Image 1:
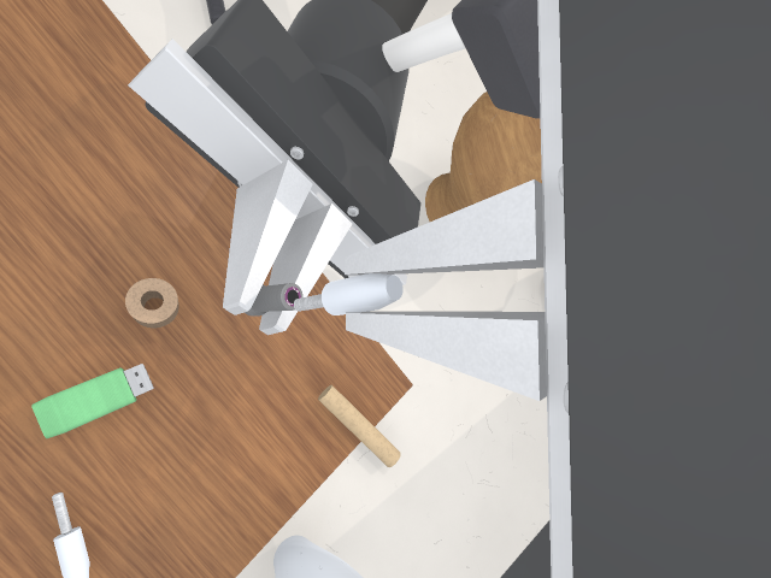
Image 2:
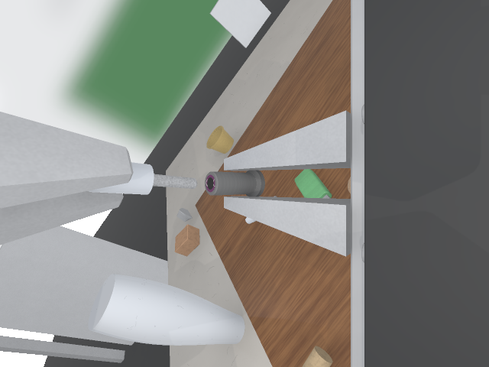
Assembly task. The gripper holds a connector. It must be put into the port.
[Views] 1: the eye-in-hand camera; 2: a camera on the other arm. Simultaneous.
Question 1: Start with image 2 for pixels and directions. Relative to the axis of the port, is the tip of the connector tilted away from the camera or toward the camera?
away
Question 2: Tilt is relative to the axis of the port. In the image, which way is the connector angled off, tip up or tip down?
Tip down
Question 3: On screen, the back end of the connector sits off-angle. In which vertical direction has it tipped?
Up
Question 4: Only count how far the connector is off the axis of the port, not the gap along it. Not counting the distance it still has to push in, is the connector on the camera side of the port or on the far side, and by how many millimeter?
On the far side, 3 mm.
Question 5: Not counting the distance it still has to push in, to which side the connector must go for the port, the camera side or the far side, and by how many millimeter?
To the camera side, 3 mm.
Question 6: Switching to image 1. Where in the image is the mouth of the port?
[292, 296]
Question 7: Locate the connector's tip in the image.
[297, 305]
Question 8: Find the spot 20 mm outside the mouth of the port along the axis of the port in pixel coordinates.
[335, 293]
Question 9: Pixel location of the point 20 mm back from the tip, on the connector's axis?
[339, 297]
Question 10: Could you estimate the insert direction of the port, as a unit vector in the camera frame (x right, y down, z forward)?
[-0.77, 0.06, 0.64]
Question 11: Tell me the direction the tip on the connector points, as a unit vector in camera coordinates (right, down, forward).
[-0.74, 0.13, 0.66]
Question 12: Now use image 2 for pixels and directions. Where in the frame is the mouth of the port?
[210, 183]
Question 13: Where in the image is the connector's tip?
[195, 183]
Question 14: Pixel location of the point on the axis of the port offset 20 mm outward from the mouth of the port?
[158, 183]
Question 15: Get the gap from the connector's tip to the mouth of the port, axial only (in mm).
4
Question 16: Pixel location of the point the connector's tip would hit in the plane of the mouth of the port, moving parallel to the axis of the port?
[205, 183]
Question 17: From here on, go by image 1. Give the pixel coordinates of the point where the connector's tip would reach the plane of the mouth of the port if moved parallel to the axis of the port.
[289, 305]
